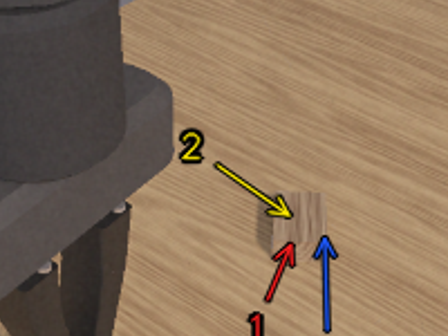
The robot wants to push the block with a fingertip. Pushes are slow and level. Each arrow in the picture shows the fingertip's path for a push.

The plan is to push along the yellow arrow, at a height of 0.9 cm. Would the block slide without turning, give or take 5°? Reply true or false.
false
